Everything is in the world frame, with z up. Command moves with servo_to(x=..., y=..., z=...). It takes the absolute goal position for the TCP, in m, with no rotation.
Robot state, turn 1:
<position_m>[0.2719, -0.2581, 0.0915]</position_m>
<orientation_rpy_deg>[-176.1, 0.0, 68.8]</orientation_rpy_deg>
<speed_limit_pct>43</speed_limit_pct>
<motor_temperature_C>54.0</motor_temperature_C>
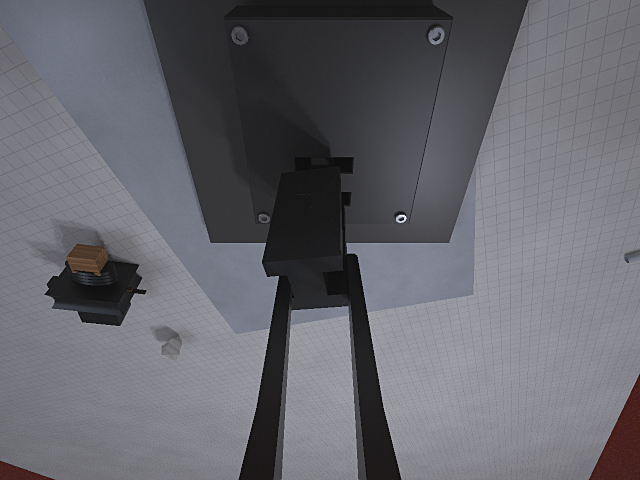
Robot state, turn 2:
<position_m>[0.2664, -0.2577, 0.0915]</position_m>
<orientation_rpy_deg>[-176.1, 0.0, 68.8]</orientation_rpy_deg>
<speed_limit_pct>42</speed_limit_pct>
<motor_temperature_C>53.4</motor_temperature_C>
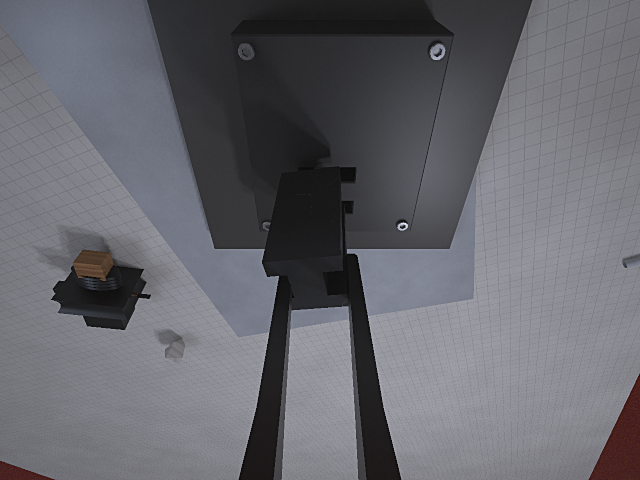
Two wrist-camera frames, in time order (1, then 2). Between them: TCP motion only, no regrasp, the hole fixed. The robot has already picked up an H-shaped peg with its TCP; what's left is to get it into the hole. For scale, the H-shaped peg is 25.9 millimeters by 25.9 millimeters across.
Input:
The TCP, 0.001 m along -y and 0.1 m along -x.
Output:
servo_to(x=0.1664, y=-0.2587, z=0.0915)
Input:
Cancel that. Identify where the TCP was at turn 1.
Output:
[0.2719, -0.2581, 0.0915]
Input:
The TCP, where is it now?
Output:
[0.2664, -0.2577, 0.0915]
